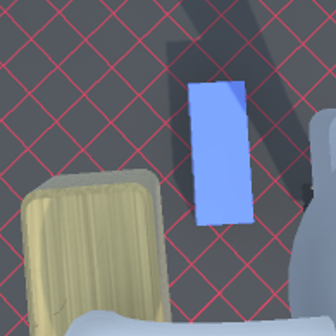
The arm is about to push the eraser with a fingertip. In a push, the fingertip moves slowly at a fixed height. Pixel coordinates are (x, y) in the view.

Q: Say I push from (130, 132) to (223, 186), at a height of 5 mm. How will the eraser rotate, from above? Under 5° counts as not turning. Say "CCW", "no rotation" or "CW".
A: CCW
